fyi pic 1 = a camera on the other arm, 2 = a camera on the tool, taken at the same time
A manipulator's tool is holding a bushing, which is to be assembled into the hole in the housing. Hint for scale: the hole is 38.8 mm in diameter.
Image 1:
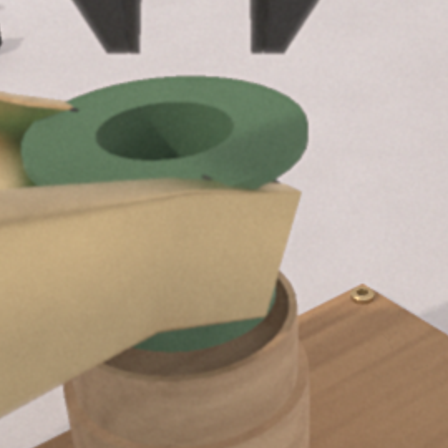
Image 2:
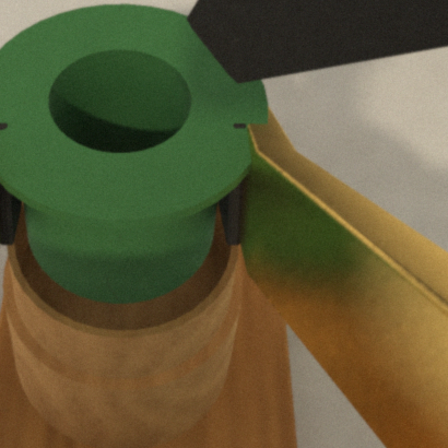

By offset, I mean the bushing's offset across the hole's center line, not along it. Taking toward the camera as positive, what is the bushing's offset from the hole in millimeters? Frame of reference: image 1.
-0.9 mm
